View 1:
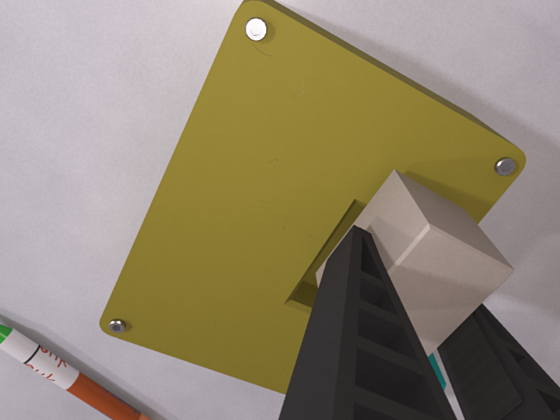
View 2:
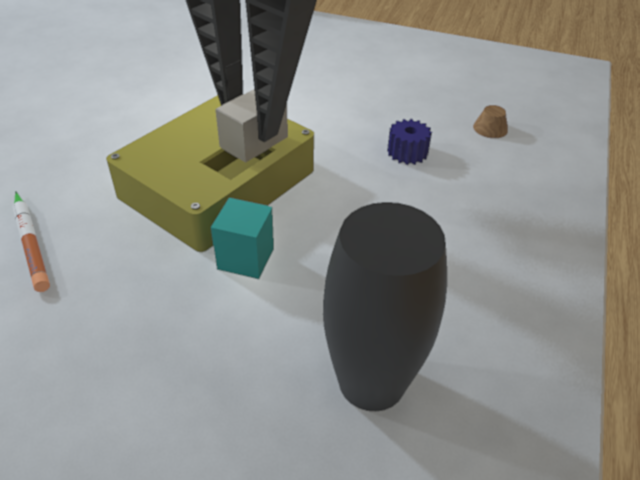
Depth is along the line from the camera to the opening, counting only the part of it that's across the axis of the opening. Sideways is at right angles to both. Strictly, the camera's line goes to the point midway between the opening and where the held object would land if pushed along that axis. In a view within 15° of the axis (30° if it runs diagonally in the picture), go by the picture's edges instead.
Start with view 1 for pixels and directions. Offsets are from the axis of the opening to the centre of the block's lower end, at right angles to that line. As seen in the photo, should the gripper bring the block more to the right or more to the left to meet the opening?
It should bring it more to the left.

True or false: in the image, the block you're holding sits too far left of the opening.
False

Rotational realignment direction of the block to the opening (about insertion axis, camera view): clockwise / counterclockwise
counterclockwise

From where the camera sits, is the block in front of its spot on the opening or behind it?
in front

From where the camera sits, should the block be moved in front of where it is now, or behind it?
behind
